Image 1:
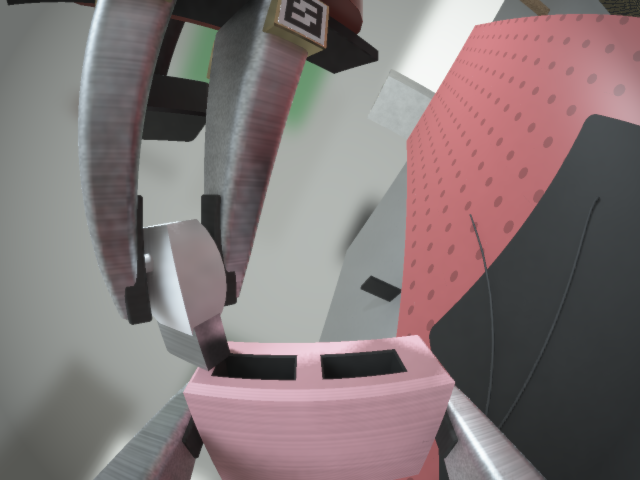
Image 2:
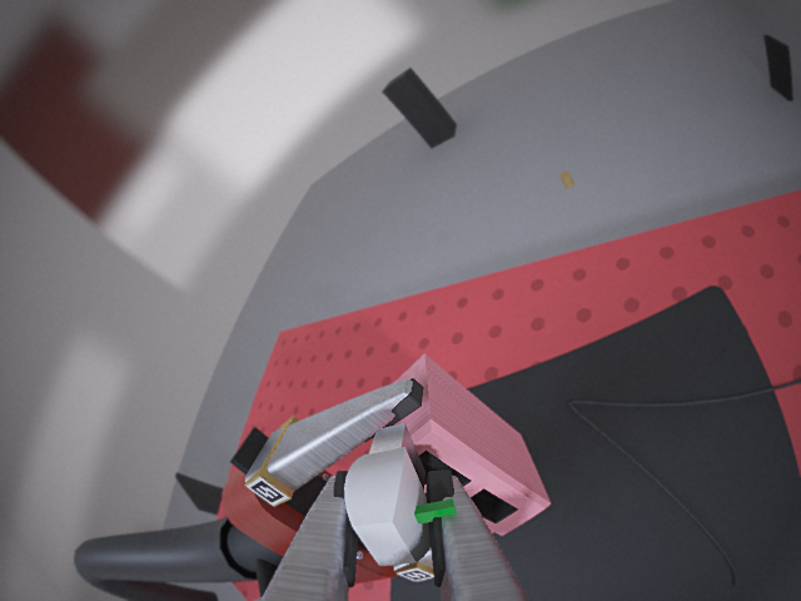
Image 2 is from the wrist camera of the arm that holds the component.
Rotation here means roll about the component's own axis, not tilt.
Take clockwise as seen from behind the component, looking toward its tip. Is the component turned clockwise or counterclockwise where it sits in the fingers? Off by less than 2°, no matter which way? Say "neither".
Counterclockwise
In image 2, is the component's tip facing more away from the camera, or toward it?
Away
